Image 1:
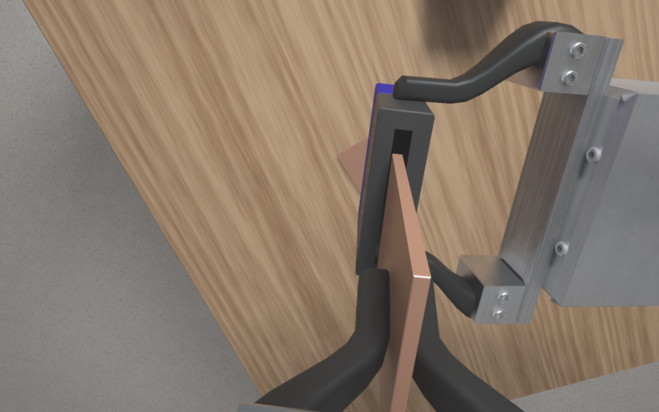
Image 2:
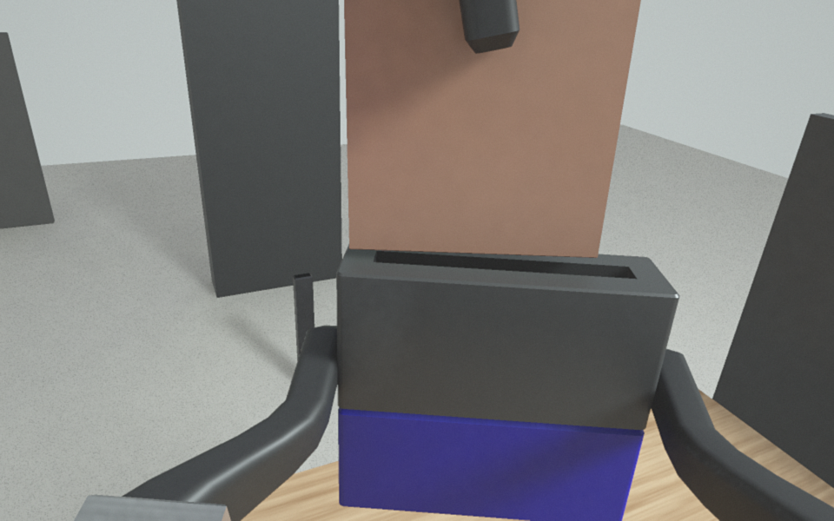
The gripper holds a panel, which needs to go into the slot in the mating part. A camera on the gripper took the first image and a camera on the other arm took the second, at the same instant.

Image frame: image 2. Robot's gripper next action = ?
Shift the panel 5.4 mm right. Then slide it straight in.
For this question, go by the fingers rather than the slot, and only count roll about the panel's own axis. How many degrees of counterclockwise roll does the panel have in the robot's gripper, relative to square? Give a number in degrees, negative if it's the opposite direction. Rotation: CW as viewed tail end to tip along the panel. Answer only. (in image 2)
0.0
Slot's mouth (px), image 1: [391, 201]
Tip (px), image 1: [388, 220]
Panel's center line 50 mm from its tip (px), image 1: [398, 327]
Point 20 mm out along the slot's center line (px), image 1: [395, 230]
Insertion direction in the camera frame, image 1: [0.08, -0.39, 0.92]
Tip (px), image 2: [472, 250]
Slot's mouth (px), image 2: [503, 264]
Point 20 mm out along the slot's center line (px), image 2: [516, 148]
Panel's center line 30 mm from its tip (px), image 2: [485, 66]
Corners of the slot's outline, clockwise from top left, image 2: [376, 250], [628, 266], [637, 279], [372, 262]
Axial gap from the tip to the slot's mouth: 2.0 mm
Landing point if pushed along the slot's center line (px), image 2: [471, 261]
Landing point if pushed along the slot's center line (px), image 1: [387, 217]
